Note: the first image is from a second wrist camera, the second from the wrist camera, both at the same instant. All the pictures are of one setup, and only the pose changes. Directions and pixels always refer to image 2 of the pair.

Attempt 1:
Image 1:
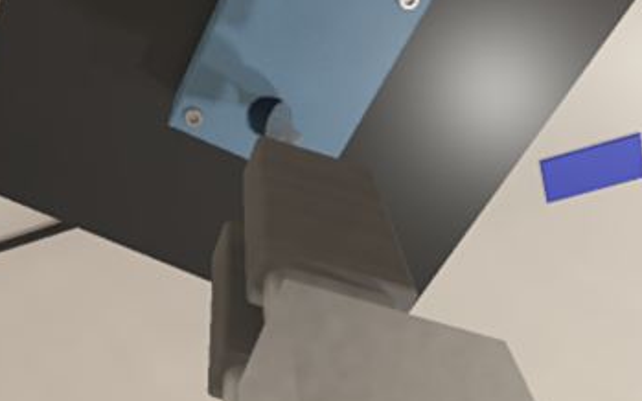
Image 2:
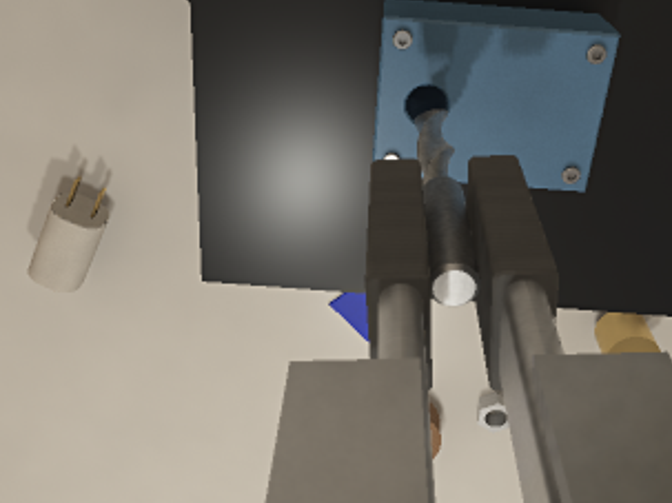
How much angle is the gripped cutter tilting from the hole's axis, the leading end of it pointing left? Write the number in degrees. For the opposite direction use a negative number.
0

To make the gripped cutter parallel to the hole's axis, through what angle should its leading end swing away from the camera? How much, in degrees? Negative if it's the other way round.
+2

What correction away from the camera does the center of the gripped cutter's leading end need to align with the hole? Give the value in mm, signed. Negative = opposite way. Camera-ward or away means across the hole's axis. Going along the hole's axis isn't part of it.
-3.5

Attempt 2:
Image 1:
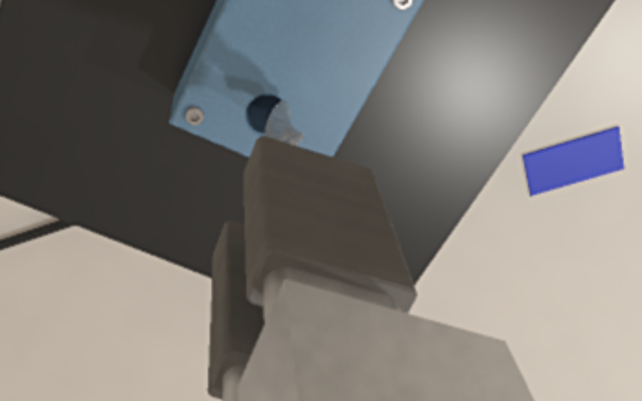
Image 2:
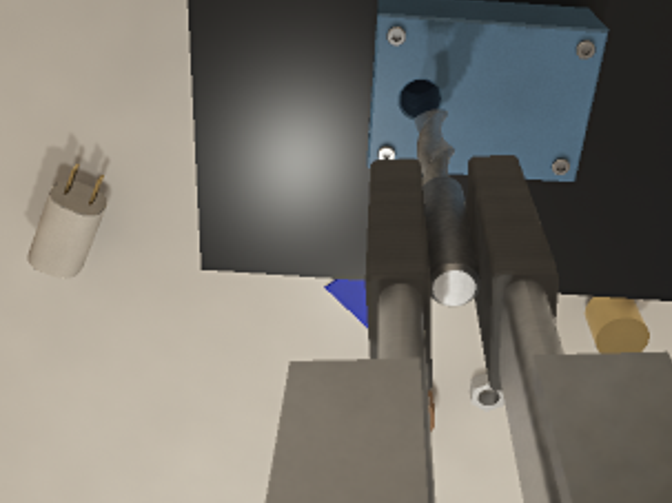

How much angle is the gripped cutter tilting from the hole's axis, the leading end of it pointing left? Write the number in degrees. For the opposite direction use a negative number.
0

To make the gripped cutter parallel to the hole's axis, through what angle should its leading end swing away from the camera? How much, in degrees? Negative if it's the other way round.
0

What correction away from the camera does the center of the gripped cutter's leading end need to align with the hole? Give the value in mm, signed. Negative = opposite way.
-3.3

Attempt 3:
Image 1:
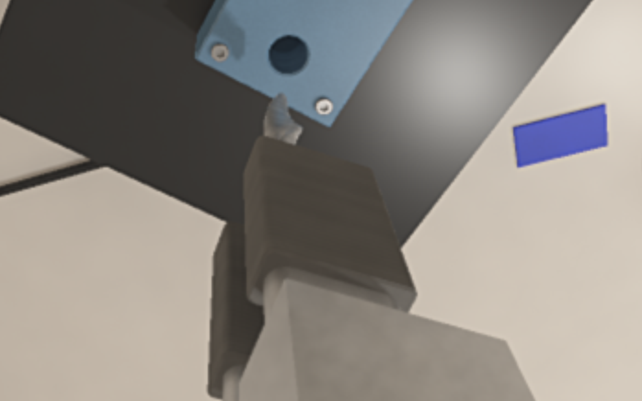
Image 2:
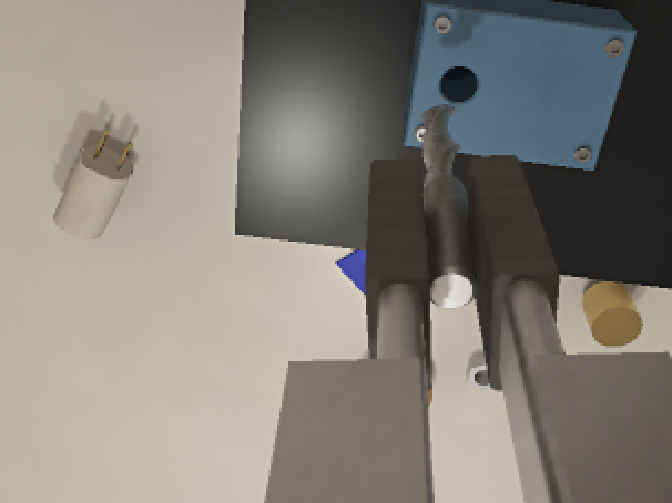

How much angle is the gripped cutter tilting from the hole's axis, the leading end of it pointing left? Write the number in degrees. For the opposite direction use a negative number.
-1

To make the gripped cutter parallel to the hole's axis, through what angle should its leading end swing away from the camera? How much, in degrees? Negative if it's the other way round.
+1

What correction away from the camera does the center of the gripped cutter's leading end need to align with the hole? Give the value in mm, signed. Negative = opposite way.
+2.6

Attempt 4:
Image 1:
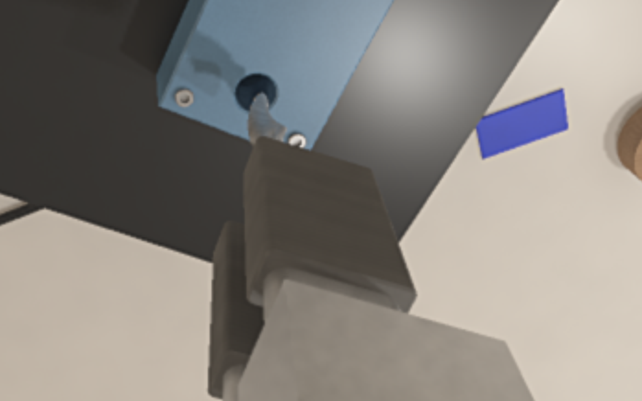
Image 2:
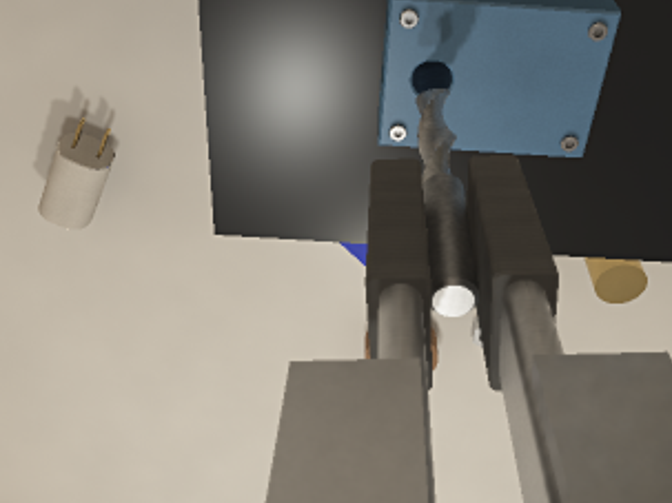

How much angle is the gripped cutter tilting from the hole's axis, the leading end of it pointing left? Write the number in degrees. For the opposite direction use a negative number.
0

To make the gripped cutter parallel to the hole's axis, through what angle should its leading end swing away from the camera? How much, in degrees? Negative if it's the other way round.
0

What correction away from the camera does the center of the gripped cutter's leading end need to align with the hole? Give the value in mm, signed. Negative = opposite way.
+0.2
